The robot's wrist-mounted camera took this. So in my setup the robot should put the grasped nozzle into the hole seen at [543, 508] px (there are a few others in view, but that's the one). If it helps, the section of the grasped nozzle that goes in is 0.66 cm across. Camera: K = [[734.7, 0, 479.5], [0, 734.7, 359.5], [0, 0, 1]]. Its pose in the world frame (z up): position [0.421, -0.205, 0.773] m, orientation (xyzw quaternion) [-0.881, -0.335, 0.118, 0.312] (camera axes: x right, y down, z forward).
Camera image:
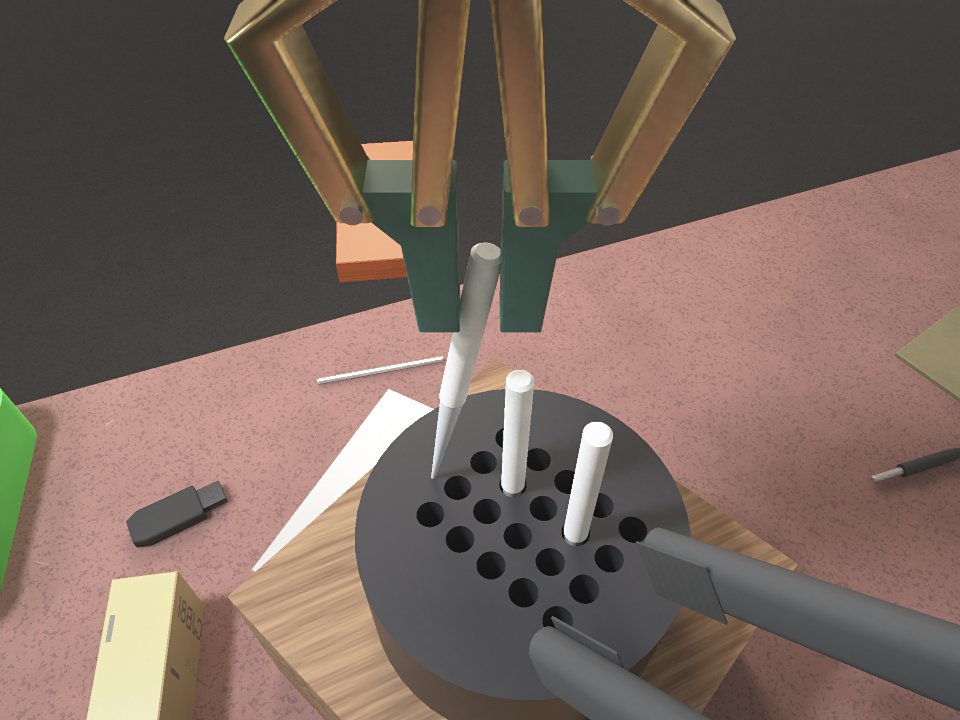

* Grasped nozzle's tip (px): (433, 477)
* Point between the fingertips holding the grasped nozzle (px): (479, 316)
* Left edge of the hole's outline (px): (529, 508)
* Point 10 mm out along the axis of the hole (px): (545, 492)
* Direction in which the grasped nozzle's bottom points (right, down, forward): [-0.17, 0.62, 0.76]
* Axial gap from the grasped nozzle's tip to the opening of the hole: 0.3 mm
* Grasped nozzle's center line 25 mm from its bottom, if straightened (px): (429, 434)

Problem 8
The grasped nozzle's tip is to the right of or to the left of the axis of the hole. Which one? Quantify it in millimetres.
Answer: Left, 35.3 mm

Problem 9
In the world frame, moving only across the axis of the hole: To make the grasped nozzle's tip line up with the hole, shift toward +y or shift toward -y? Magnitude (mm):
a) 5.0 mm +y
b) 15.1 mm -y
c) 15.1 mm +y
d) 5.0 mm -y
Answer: c

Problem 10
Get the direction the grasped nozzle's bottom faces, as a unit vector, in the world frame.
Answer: [-0.13, -0.12, -0.99]

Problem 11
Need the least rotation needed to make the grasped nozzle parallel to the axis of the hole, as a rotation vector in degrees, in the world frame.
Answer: [7, -7, 0]

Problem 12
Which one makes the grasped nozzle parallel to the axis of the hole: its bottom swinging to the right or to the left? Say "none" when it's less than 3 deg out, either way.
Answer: Right

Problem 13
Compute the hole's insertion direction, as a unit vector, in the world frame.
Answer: [0.00, 0.00, -1.00]

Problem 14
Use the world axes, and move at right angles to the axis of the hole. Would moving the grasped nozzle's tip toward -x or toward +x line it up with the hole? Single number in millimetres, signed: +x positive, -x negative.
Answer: 33.5

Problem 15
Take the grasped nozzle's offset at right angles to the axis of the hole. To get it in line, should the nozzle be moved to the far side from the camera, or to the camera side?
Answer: To the camera side, 10.2 mm.
